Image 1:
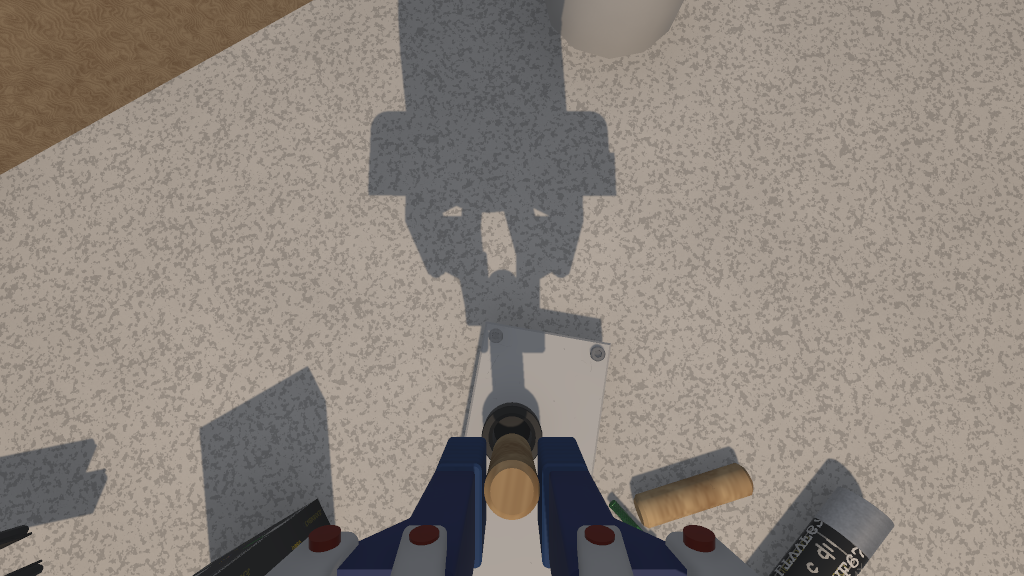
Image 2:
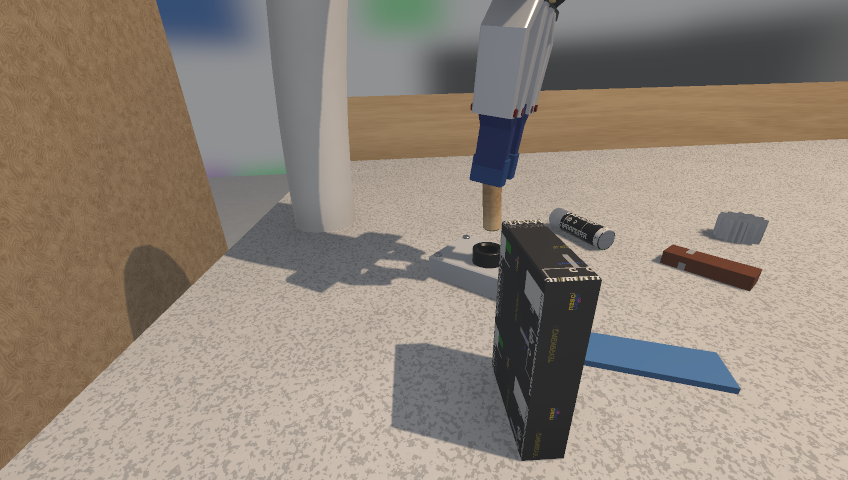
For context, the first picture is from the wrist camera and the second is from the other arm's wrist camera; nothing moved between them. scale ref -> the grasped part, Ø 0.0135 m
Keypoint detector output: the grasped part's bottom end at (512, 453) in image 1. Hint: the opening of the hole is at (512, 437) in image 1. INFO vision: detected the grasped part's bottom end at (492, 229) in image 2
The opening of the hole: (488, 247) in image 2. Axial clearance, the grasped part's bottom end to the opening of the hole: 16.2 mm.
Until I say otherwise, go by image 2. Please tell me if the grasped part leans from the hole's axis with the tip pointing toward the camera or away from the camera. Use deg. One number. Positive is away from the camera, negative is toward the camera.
-1

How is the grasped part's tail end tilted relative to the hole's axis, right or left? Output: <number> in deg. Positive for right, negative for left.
-3

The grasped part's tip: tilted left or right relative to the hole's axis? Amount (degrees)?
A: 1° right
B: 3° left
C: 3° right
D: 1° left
C

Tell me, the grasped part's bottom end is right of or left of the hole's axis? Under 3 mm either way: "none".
none

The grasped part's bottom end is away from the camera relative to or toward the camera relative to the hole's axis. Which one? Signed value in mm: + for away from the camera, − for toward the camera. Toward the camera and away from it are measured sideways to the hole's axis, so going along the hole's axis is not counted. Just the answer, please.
-1
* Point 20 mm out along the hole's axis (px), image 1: (511, 449)
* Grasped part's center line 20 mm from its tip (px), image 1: (512, 465)
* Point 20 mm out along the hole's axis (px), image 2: (489, 223)
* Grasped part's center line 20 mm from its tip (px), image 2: (492, 203)
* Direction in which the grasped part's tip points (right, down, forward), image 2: [0.07, 0.92, 0.38]
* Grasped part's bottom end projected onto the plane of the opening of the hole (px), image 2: (490, 248)
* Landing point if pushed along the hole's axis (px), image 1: (512, 443)
